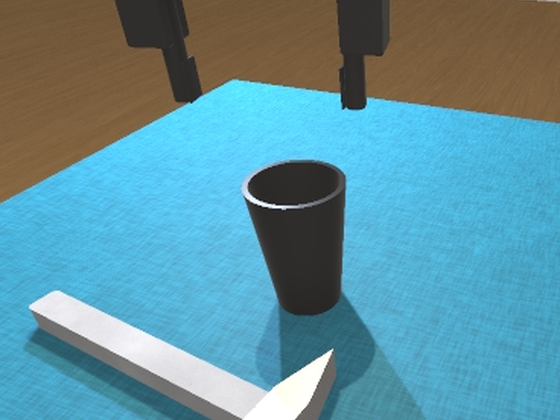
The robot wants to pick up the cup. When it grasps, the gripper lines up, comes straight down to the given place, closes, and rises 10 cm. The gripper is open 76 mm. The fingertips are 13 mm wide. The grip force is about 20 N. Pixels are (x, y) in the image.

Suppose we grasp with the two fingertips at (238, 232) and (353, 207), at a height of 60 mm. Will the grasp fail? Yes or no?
No
